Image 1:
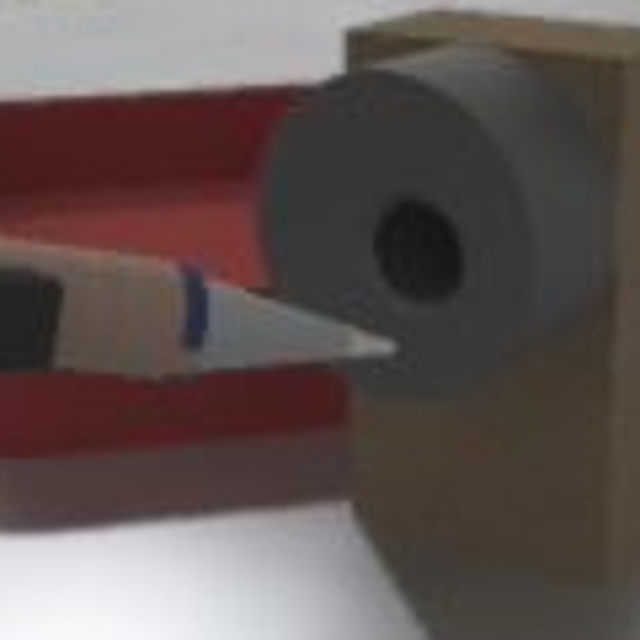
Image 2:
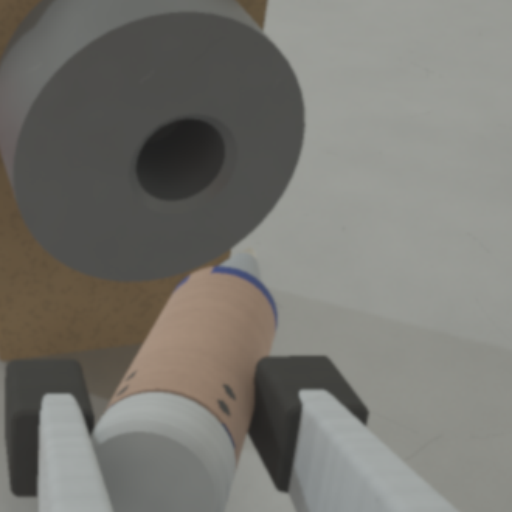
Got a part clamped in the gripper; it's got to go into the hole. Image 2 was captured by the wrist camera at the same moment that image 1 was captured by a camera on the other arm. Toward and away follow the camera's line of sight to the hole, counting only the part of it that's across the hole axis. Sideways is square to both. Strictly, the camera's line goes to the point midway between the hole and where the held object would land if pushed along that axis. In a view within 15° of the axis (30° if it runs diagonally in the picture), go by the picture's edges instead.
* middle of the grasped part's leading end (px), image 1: (392, 348)
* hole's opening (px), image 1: (411, 255)
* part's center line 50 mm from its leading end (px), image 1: (105, 312)
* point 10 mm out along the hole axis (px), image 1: (378, 269)
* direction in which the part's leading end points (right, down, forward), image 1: [0.87, 0.10, 0.49]
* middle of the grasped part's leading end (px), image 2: (249, 252)
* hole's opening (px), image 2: (183, 165)
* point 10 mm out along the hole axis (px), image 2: (198, 190)
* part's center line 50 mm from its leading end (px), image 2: (209, 346)
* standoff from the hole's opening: 18.6 mm
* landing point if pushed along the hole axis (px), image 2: (219, 202)
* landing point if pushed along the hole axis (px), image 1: (453, 318)
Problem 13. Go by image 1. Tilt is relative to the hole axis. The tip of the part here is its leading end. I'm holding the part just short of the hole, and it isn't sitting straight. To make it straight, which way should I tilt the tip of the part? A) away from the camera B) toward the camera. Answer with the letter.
A
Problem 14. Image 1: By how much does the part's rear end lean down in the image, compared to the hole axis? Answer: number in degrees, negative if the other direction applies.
-28
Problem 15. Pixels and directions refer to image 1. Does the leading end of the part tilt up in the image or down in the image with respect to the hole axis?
down
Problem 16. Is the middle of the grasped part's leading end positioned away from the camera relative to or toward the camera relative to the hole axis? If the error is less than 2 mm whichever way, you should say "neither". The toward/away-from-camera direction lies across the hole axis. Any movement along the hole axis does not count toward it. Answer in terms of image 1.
toward
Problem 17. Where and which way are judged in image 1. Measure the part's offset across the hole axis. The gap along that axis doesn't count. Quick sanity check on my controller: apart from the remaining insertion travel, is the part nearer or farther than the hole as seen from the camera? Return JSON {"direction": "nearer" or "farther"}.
{"direction": "nearer"}
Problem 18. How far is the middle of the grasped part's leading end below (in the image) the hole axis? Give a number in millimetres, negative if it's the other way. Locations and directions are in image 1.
12.9
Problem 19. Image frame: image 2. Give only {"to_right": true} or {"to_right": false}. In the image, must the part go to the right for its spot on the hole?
{"to_right": false}
